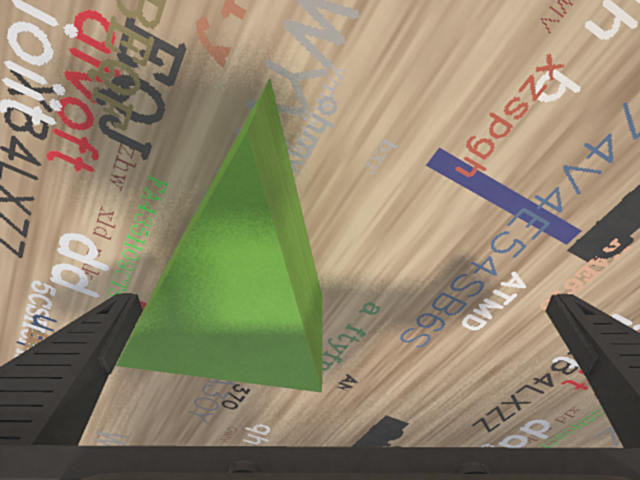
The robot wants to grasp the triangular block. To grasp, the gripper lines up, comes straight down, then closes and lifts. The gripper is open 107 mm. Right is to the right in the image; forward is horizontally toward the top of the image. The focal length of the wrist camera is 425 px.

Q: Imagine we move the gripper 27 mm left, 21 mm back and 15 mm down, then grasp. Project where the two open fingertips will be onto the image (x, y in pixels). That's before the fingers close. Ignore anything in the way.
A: (89, 316) and (421, 317)

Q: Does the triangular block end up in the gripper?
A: Yes.

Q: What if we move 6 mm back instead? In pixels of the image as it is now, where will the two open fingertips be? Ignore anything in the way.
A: (146, 319) and (540, 319)

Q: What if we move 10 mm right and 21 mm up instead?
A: (152, 366) and (634, 367)
